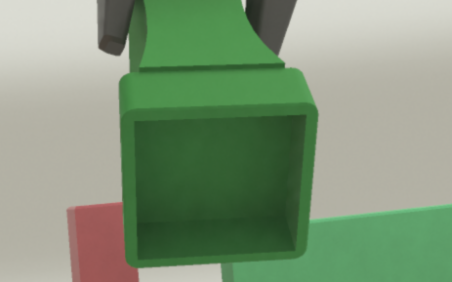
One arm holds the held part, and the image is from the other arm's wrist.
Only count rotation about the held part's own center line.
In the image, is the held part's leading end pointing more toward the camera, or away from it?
Toward

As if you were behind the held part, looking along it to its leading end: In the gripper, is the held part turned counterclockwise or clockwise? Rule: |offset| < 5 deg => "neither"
Clockwise
